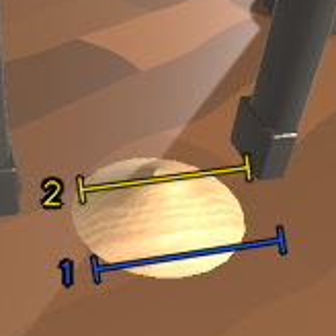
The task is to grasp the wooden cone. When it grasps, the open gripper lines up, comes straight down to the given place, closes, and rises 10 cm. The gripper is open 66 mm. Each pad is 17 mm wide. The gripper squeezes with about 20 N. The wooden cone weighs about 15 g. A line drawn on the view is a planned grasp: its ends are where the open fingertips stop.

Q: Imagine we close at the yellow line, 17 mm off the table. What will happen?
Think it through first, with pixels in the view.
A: Open fingertips: (81, 189) and (247, 167)
Way in: clear.
The fingers overlap it by 2 mm from their tips.
They meet a corner or a slope.
That's too steep for friction to hold.
Answer: It slips out of the fingers as they lift.
